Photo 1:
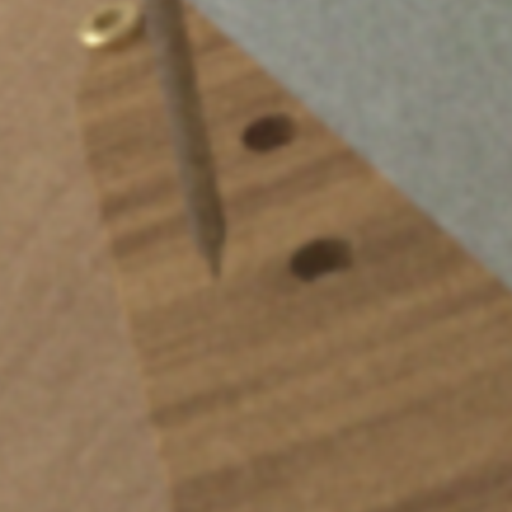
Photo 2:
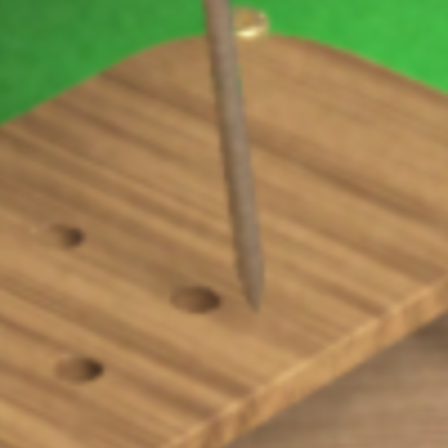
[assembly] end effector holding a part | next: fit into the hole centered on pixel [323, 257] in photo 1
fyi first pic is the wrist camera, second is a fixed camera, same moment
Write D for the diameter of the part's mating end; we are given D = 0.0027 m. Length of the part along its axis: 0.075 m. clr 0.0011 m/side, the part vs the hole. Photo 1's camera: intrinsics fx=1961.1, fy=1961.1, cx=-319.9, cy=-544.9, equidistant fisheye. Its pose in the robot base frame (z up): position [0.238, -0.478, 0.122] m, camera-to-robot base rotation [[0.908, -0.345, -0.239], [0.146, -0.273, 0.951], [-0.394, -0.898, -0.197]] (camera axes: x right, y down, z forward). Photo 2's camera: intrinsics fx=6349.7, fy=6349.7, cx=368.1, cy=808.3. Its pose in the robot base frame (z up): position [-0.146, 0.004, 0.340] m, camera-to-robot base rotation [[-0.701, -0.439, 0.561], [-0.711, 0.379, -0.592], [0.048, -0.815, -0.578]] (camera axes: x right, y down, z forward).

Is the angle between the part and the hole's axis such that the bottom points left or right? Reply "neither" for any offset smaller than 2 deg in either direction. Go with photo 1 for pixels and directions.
Left

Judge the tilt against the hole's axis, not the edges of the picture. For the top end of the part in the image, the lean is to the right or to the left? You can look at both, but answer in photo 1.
right

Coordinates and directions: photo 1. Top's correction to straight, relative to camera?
4° toward the camera.
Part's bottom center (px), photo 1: (216, 277)
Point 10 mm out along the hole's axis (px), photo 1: (289, 157)
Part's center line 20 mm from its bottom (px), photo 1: (171, 46)
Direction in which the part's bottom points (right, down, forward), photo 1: [0.26, 0.95, 0.14]
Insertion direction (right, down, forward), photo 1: [0.39, 0.90, 0.20]
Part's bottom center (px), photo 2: (256, 313)
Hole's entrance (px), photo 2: (195, 298)
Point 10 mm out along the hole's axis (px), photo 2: (198, 208)
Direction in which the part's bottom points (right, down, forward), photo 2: [0.10, 0.83, 0.55]
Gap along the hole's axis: 2 mm
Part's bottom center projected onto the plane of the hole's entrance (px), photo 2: (255, 328)
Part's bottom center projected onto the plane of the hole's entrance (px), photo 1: (223, 293)

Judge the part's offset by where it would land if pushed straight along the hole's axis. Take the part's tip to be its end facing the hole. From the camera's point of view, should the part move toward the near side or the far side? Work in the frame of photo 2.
Toward the far side.
